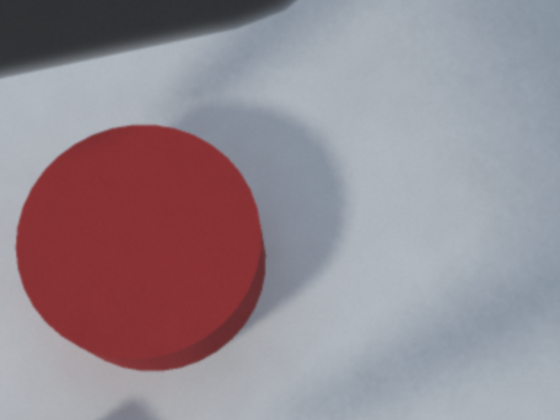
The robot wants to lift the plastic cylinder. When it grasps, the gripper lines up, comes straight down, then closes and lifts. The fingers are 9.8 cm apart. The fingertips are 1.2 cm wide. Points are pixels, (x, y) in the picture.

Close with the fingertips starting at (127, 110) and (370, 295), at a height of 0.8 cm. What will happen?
It slips out as the fingers close.
